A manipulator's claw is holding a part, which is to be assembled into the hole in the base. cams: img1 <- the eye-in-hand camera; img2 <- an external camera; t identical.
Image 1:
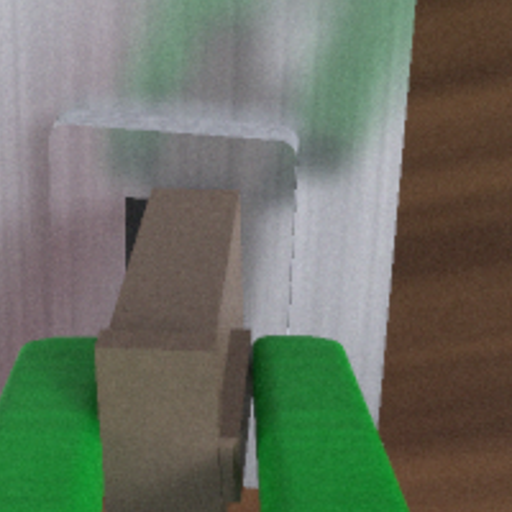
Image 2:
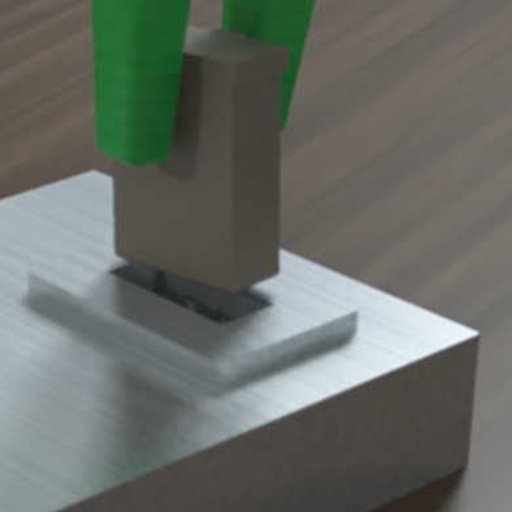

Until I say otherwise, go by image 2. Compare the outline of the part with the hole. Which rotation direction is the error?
Counterclockwise
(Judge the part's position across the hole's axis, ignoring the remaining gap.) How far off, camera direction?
3.0 mm too far from the camera.
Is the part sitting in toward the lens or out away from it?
out
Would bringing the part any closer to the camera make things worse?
No
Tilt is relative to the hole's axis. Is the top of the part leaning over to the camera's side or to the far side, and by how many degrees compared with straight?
To the far side, 3.1 degrees.
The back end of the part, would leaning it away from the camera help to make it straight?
No
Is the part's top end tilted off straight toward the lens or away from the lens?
Away from the lens, 3.1 degrees.
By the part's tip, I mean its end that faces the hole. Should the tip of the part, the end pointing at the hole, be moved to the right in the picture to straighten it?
No
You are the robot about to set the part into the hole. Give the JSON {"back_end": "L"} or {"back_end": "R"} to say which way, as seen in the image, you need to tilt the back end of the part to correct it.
{"back_end": "R"}
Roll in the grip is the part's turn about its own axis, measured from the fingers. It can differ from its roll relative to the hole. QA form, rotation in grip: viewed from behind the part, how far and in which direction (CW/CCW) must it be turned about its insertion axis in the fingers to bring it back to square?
1.6° CW
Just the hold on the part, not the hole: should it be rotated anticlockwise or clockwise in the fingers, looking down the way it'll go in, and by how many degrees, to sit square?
Clockwise, 1.6°
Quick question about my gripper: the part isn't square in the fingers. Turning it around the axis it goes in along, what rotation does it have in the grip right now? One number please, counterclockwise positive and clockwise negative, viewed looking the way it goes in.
1.6°
